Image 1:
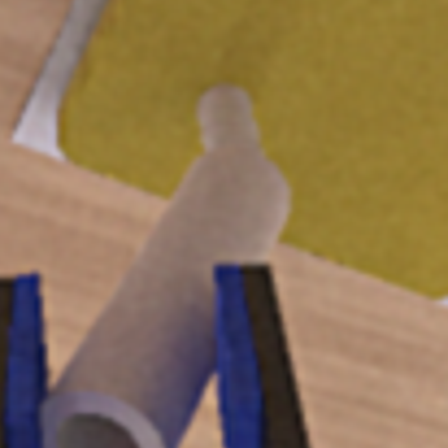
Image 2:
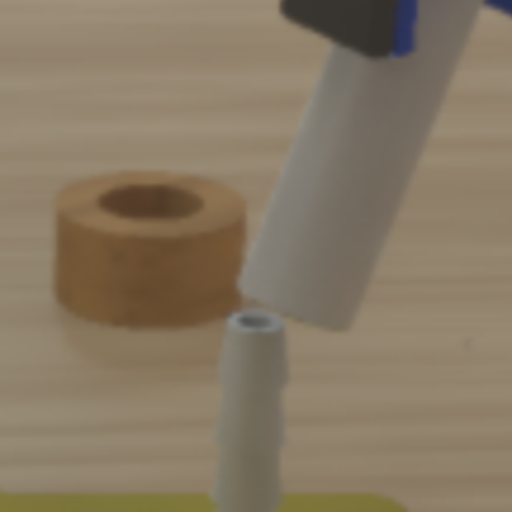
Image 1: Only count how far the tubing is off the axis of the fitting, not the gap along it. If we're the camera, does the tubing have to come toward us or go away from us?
away from us
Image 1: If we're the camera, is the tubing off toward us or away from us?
toward us
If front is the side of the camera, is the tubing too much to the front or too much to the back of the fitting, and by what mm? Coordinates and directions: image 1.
Too much to the front, 5.0 mm.
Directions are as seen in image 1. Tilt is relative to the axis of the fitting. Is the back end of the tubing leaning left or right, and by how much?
Left, 20°
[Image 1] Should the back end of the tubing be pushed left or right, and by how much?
Right, 20°
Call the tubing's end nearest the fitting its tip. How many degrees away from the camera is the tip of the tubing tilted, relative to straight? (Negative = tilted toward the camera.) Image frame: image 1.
6°
